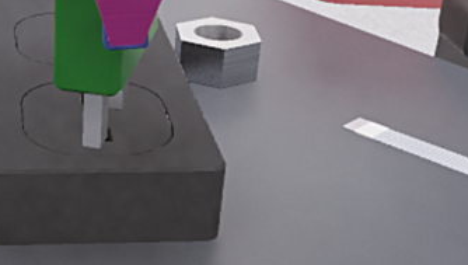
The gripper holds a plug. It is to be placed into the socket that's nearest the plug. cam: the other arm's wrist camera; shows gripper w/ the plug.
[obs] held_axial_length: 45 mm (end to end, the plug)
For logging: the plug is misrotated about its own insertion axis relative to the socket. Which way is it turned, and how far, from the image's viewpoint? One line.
clockwise 19 degrees

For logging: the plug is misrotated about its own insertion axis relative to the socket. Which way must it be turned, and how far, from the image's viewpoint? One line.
counterclockwise 19 degrees

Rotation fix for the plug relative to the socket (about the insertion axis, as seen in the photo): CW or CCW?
CCW

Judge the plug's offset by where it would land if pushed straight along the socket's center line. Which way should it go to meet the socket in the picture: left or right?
Left

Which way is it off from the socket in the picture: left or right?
Right

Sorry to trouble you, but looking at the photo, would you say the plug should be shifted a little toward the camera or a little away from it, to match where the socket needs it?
away

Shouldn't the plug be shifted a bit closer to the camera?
No

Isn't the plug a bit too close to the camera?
Yes
